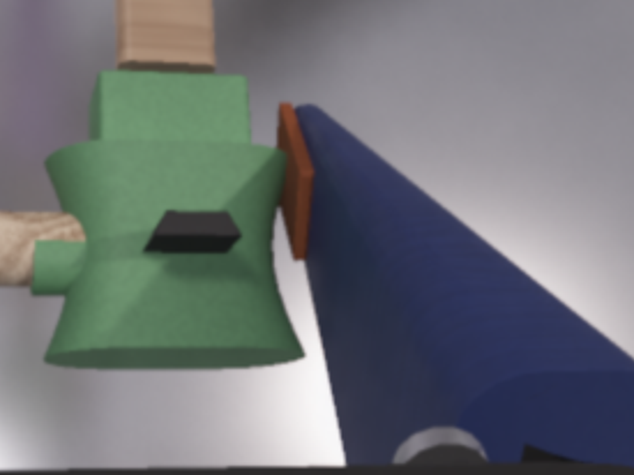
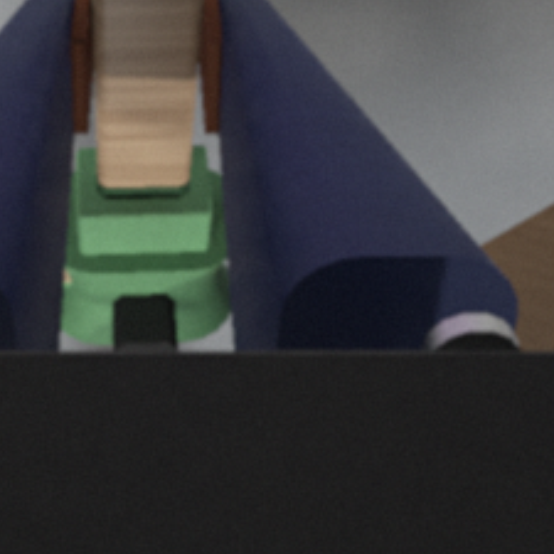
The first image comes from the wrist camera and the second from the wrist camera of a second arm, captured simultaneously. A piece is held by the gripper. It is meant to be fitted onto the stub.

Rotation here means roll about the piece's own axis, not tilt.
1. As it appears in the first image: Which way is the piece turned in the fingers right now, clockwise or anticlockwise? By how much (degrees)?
8.7° clockwise
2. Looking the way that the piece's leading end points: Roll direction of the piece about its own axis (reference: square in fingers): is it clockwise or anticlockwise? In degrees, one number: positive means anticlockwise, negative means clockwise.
-8.7
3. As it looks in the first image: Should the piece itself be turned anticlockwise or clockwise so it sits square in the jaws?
Anticlockwise
